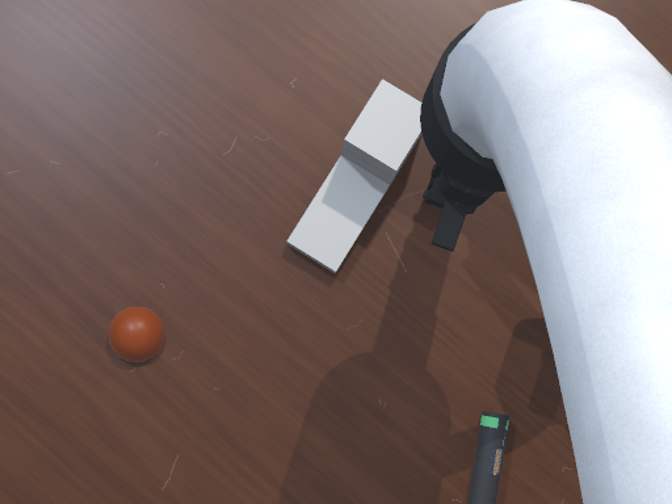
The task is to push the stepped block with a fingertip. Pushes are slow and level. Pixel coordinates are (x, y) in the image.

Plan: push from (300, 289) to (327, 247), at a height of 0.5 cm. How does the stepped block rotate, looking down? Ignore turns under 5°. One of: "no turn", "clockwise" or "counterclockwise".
no turn
